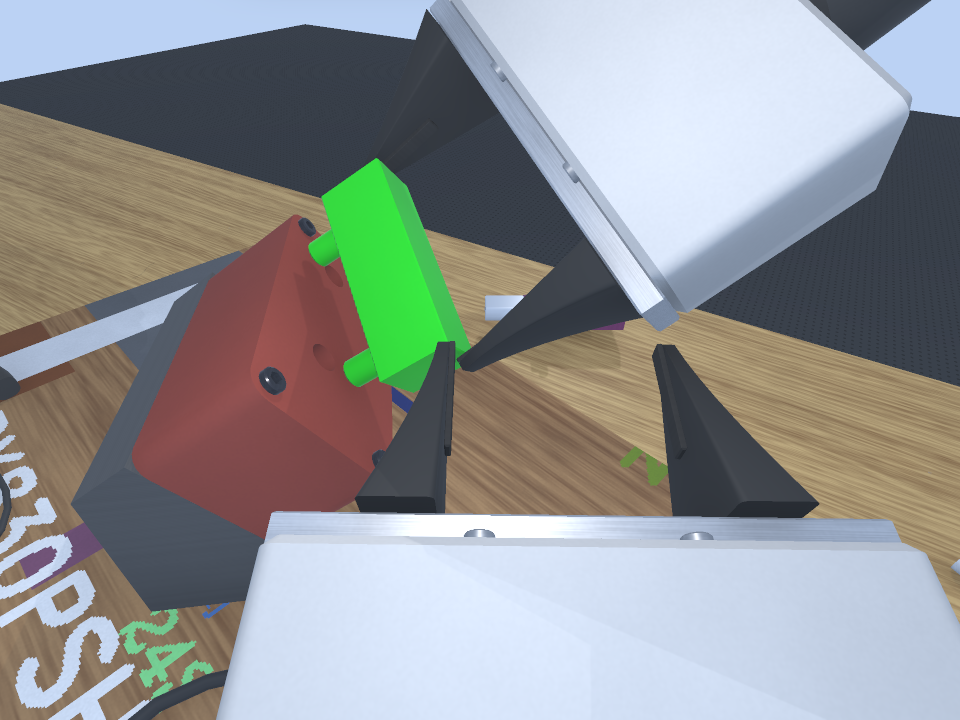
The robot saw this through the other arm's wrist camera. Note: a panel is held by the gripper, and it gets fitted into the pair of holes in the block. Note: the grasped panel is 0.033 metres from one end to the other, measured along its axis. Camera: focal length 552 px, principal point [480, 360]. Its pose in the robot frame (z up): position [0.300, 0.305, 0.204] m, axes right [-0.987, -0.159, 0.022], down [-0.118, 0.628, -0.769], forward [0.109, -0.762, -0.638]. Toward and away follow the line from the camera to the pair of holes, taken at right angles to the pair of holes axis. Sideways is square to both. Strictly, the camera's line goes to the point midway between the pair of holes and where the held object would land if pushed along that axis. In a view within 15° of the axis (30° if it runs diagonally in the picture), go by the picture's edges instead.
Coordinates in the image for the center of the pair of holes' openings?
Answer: [329, 312]
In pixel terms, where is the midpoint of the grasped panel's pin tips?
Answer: [333, 312]
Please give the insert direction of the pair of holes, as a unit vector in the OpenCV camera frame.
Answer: [-0.83, 0.50, 0.27]
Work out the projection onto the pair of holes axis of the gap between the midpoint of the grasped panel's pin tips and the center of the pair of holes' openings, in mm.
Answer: 2.1
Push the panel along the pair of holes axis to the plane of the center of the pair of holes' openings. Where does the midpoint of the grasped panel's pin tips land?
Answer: [327, 316]
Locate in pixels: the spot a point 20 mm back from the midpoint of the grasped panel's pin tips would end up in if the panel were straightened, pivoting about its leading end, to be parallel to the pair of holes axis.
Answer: [387, 275]
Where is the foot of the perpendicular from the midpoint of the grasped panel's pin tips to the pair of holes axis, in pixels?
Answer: [335, 309]
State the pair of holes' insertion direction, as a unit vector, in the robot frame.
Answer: [0.79, 0.24, -0.57]
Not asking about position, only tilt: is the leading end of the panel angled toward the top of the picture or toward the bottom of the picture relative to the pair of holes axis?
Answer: up
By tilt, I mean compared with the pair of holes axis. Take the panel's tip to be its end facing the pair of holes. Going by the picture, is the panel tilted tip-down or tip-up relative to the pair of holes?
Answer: tip-up
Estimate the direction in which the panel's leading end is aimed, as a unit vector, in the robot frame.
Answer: [0.81, 0.21, -0.54]
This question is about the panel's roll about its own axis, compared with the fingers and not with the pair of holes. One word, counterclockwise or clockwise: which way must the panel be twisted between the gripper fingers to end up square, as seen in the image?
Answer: counterclockwise
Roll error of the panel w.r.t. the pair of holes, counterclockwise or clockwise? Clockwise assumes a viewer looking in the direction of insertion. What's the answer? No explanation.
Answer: counterclockwise
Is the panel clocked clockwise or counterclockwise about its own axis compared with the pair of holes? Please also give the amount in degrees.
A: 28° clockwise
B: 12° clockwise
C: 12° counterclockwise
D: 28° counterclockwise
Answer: D
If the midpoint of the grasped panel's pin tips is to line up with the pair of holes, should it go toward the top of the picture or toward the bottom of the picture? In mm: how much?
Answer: 0.5 mm up
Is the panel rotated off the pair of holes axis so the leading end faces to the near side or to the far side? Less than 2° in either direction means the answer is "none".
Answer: none
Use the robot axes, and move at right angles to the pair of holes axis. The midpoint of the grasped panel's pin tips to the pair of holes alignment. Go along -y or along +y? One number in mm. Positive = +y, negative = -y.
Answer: -2.4
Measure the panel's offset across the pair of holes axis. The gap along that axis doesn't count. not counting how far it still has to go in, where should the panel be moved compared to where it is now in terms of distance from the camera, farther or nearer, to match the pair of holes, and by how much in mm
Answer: farther, 2.4 mm
